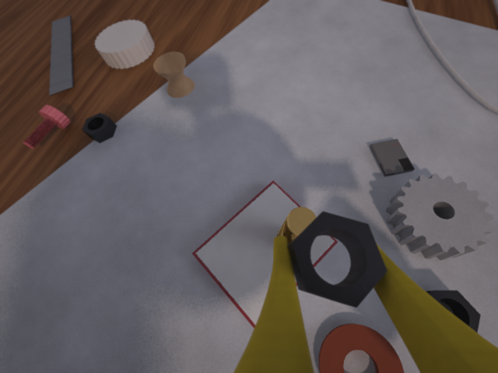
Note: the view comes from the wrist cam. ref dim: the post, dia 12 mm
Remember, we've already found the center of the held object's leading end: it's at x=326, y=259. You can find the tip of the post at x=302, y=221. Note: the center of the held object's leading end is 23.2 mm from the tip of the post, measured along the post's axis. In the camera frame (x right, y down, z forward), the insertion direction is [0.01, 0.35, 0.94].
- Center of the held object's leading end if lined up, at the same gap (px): x=317, y=203
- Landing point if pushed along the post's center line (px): x=308, y=264
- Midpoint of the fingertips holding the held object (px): x=320, y=244
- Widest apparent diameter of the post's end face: 31 px
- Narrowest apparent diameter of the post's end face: 29 px
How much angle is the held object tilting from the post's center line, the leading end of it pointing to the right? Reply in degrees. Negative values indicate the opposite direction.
0.0
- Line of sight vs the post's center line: 16.8°
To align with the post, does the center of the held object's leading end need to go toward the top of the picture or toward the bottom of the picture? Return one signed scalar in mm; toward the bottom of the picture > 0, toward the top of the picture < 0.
-15.7
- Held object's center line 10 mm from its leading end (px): x=338, y=256
